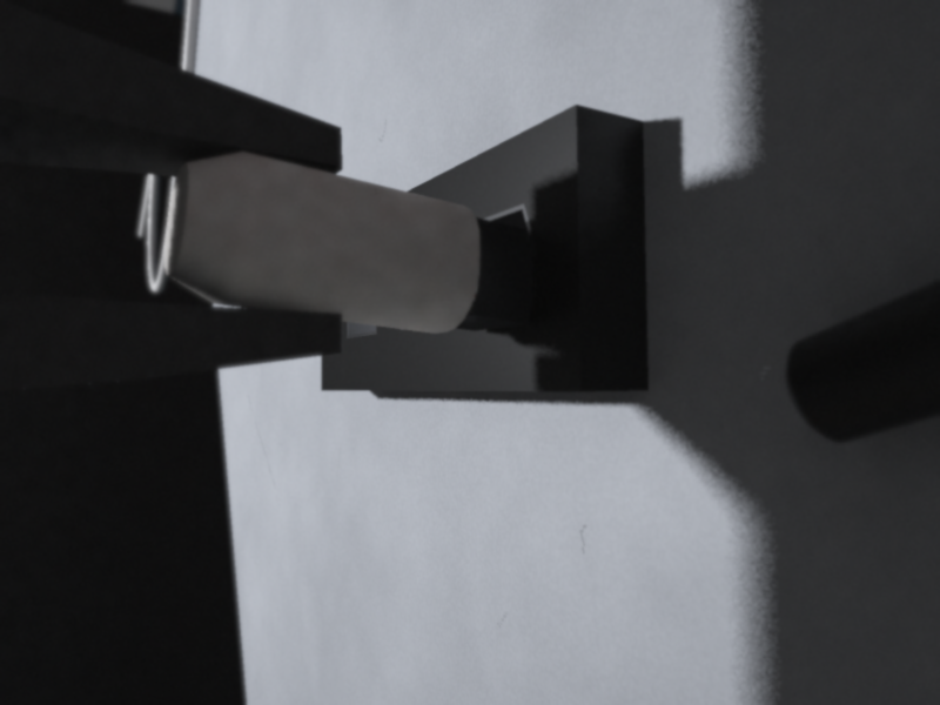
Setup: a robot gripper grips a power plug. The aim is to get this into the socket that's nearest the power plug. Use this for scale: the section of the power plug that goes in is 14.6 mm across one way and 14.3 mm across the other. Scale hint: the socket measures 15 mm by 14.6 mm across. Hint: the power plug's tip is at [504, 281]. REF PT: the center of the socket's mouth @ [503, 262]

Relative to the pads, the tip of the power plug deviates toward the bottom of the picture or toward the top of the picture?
down

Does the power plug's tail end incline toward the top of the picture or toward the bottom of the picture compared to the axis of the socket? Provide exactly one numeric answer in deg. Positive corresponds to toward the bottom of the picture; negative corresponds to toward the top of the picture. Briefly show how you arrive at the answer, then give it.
Tip at [504, 281]
30 mm back along its center line: [315, 246]
If it were straight, that would be at [314, 266]
The difference has a component of 20.2 px toward the top of the picture
At about 7.72 px/mm, that's 20.2 / 7.72 = 2.6 mm
Its tail end leans asin(2.6 / 30) = 5° that way, so its tip points toward the bottom of the picture
Final answer: -5

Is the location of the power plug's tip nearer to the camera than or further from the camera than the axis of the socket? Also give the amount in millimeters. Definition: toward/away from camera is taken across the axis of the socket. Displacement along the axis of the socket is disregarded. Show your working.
Tip at [504, 281], socket at [503, 262]
Gap along the axis ≈ 0.8 mm
Pushed straight in, it lands at [508, 281]
Its miss has a component of 7.1 px nearer to the camera
Scale that way ≈ 3.66 px/mm
Offset = 7.1 / 3.66 = 1.9 mm
Final answer: nearer, 1.9 mm
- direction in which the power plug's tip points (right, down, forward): [0.85, 0.10, 0.52]
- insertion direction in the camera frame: [0.85, 0.01, 0.52]
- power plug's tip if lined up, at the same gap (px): [499, 262]
